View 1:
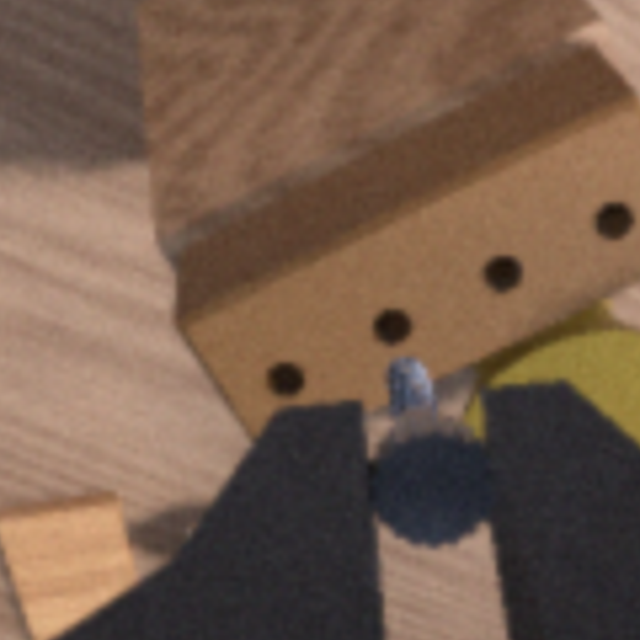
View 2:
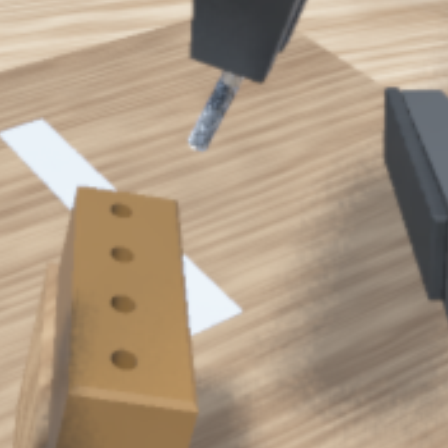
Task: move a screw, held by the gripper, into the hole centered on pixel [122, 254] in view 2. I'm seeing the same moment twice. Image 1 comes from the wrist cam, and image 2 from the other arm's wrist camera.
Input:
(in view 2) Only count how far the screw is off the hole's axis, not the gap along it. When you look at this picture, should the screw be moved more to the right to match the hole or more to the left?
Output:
left
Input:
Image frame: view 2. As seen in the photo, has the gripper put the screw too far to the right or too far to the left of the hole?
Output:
It has put it too far to the right.
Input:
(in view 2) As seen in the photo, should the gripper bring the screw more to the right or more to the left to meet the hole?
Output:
It should bring it more to the left.
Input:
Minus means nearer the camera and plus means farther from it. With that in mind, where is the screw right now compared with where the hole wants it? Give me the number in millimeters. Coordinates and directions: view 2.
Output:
-1.1 mm
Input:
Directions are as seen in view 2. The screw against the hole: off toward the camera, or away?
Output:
toward the camera
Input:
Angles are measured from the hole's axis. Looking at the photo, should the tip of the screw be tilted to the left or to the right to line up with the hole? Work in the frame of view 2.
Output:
To the right.
